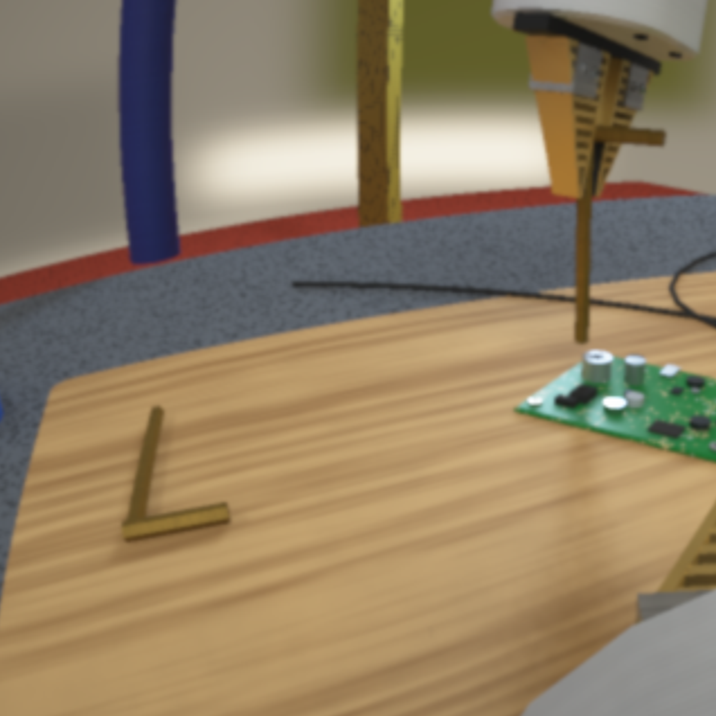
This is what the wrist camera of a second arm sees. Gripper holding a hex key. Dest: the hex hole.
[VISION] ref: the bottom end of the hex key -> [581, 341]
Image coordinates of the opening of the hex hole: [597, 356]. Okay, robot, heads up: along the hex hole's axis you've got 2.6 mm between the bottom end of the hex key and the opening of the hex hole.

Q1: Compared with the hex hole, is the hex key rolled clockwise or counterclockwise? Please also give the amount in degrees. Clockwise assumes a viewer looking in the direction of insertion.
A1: Unclear from this view: somewhere between 47° clockwise and 21° counterclockwise. A closer look or another angle would help.

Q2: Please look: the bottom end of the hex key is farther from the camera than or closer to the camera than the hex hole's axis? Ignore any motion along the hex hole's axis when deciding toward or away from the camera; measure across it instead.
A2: Farther

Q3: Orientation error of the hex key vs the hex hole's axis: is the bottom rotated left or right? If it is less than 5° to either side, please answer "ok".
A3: ok

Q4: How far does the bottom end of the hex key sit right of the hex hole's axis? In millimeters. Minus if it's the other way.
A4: -6.2

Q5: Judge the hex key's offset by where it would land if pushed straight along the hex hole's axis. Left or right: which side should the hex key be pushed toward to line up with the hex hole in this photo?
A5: right
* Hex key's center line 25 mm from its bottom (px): [582, 281]
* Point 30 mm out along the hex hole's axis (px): [601, 280]
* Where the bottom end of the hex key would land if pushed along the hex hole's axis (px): [581, 347]
